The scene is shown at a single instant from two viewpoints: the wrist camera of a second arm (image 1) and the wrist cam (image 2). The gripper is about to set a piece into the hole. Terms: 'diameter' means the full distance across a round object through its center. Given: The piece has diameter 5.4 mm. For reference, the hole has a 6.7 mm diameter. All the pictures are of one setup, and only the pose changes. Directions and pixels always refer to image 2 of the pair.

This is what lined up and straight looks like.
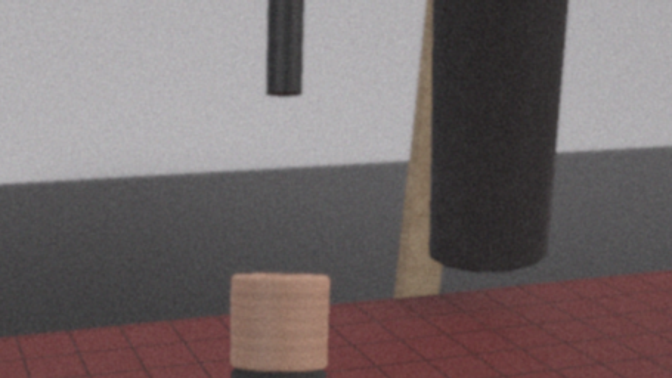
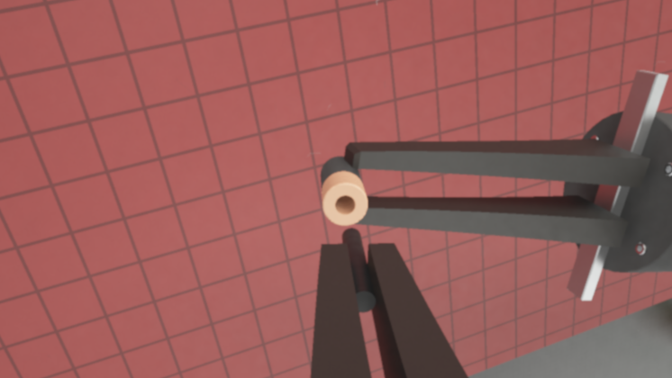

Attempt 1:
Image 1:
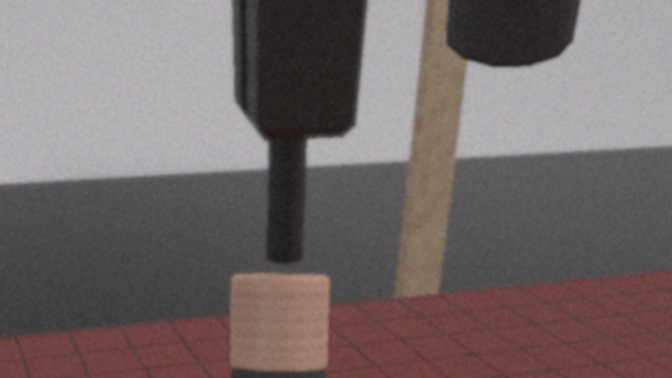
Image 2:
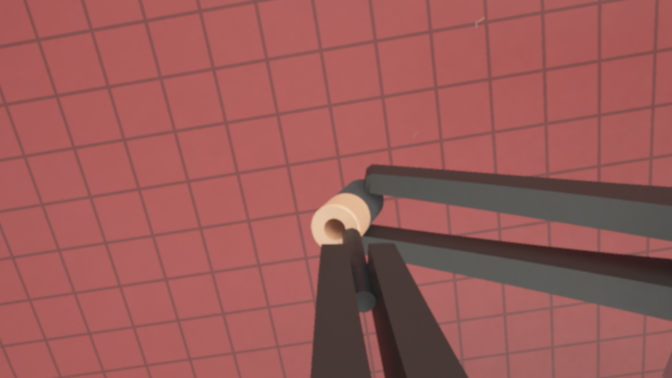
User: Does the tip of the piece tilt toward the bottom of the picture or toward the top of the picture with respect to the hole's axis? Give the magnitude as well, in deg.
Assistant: 4.0° up
